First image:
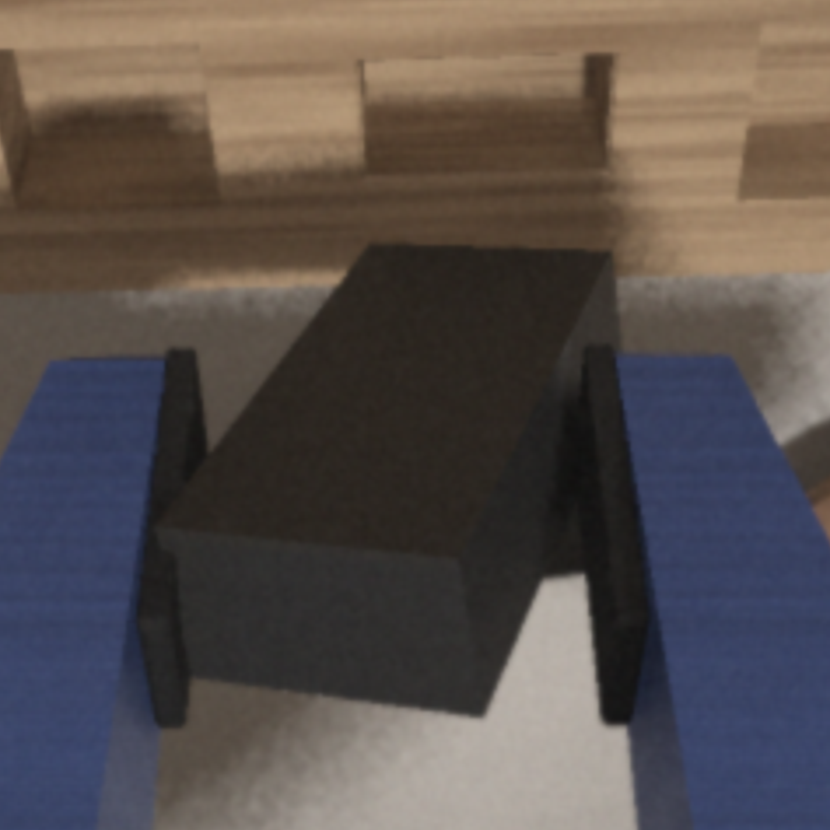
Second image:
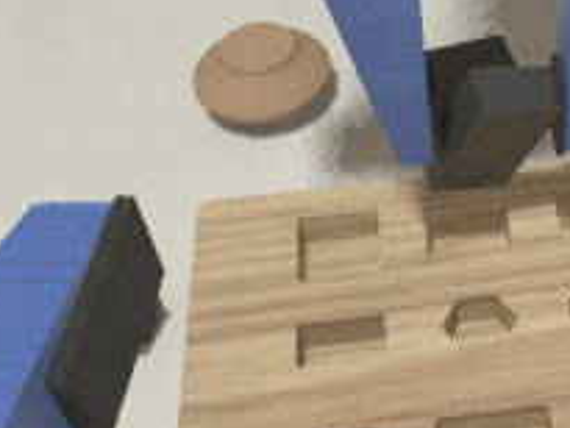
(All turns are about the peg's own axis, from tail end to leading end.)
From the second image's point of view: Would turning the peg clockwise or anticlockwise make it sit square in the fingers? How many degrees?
clockwise, 8.4°
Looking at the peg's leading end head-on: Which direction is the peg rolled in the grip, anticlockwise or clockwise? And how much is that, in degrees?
clockwise, 8.4°
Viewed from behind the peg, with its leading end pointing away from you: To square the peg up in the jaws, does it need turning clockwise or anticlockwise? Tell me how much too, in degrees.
clockwise, 8.4°
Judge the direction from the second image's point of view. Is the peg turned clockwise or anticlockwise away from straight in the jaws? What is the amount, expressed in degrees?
anticlockwise, 8.4°
